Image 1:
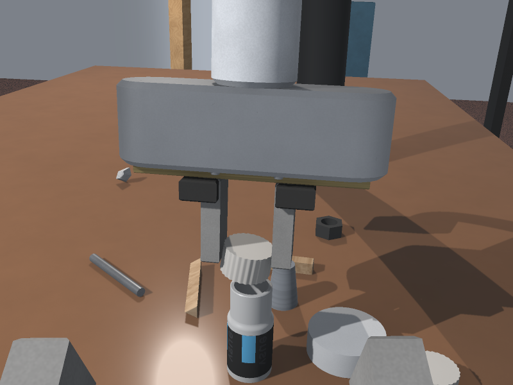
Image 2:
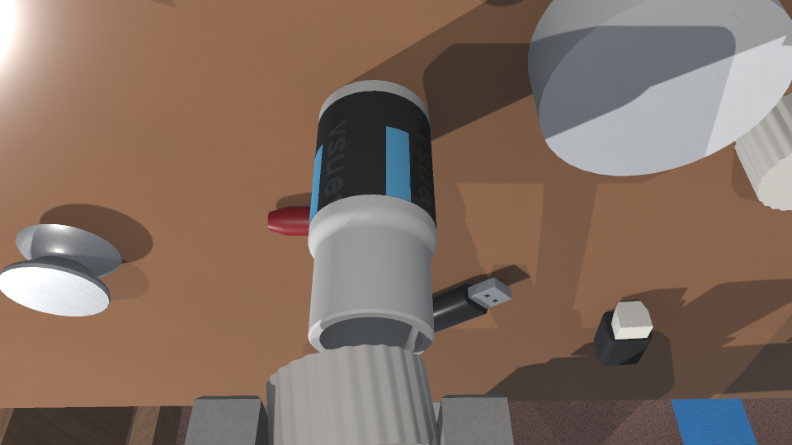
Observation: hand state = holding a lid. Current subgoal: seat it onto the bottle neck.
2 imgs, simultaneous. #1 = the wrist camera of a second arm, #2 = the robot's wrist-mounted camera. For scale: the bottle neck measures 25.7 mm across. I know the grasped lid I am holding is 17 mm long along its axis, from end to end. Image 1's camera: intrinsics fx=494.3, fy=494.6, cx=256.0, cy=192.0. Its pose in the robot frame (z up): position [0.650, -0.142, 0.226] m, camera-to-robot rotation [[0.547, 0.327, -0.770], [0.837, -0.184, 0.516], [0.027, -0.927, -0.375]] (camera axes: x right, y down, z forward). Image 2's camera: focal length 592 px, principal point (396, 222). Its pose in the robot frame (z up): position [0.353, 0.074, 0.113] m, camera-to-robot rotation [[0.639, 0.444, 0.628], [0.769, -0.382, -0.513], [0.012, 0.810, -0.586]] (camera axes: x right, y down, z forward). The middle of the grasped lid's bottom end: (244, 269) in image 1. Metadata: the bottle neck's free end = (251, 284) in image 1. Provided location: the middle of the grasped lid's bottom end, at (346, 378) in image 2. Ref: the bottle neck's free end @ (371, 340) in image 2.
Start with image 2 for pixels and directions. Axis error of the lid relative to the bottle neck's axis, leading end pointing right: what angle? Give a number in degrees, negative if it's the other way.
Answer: -9
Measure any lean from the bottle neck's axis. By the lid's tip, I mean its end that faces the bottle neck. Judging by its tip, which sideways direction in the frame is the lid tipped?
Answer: Left
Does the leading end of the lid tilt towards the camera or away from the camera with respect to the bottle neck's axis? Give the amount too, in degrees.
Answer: 1° towards
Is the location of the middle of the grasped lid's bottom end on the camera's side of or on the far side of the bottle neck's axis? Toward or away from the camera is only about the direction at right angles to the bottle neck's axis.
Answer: camera's side
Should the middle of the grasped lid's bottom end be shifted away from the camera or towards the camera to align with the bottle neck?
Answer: away
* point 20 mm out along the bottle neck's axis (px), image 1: (252, 255)
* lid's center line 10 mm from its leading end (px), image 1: (247, 255)
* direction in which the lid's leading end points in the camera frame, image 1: [-0.18, 0.90, 0.40]
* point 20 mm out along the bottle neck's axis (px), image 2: (370, 441)
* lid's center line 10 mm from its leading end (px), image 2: (353, 430)
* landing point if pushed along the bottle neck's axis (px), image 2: (348, 336)
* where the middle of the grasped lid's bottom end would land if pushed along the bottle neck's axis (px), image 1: (244, 282)
